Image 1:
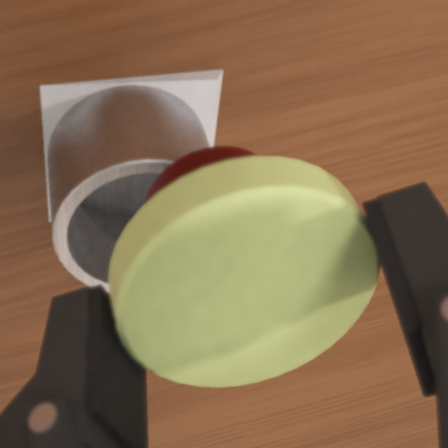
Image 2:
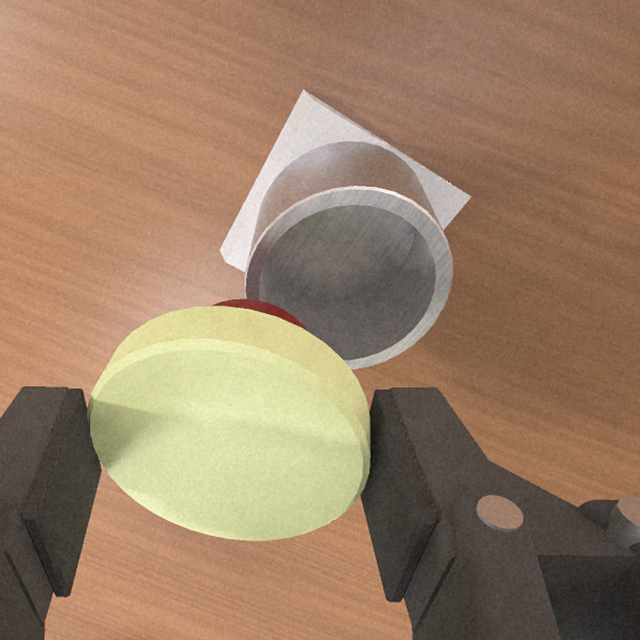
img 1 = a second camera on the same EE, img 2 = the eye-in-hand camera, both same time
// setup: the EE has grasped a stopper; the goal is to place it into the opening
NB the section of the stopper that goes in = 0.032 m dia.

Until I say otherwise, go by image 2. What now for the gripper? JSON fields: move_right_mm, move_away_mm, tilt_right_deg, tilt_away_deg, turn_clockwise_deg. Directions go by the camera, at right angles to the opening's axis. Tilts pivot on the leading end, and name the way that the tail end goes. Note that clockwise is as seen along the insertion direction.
{"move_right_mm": 17.6, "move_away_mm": -8.9, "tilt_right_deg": 4, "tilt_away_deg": -1, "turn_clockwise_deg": 0}
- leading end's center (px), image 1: [211, 205]
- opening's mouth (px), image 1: [143, 233]
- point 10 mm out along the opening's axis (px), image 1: [149, 266]
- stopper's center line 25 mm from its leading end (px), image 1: [248, 294]
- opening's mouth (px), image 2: [344, 291]
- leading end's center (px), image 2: [248, 358]
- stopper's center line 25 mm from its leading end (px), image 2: [222, 453]
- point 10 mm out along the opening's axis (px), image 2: [346, 318]
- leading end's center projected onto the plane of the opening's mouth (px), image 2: [253, 328]
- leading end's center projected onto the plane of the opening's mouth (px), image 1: [200, 170]
